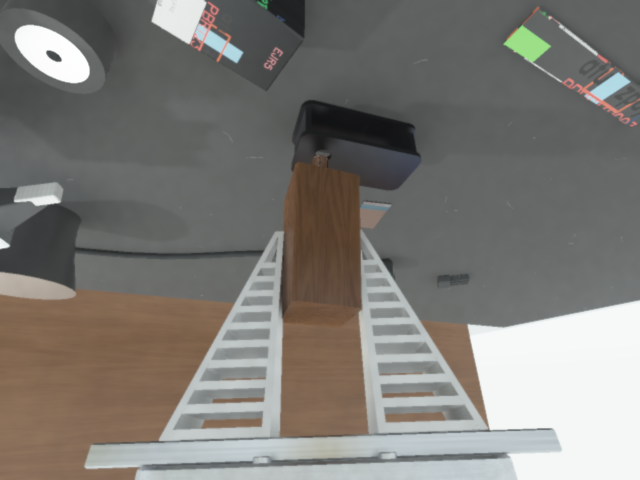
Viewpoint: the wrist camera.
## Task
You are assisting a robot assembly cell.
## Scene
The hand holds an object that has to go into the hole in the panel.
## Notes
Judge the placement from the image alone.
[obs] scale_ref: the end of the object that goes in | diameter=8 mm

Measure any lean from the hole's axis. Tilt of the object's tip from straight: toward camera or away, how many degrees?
Away, 5°
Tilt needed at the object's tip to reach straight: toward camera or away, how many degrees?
Toward, 5°
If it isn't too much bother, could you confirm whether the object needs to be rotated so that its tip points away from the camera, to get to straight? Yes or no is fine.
No
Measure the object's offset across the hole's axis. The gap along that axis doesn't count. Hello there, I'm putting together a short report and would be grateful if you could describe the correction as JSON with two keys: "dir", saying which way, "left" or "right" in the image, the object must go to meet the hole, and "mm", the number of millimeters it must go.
{"dir": "right", "mm": 2}
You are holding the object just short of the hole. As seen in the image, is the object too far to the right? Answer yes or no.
No
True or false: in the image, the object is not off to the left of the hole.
False
